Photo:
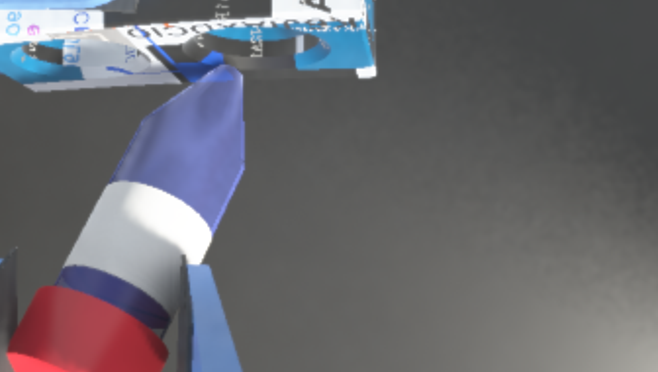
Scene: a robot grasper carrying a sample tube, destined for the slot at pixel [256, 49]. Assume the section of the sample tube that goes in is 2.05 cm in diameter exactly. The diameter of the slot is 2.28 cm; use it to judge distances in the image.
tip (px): [230, 73]
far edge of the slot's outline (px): [255, 67]
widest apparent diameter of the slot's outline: 126 px
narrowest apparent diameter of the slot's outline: 37 px
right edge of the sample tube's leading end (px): [242, 77]
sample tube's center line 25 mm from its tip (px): [177, 176]
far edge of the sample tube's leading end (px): [228, 80]
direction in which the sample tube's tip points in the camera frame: [0.41, -0.85, 0.32]
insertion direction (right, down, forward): [0.03, -1.00, 0.02]
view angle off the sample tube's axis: 56.3 deg
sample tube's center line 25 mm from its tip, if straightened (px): [228, 201]
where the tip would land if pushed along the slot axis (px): [230, 66]
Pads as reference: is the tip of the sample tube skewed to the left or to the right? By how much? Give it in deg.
23.0 deg right
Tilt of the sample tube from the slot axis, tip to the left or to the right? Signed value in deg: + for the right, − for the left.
21.3
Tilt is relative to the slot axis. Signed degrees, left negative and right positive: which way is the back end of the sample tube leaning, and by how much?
-21.3°
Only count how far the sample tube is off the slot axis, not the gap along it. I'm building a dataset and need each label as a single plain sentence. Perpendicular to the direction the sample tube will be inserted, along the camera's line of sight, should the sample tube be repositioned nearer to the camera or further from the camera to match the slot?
It should be repositioned nearer to the camera.
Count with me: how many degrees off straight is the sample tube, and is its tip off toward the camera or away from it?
21.1 degrees, away from the camera.
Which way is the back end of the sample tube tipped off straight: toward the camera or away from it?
The back end is tipped toward the camera.
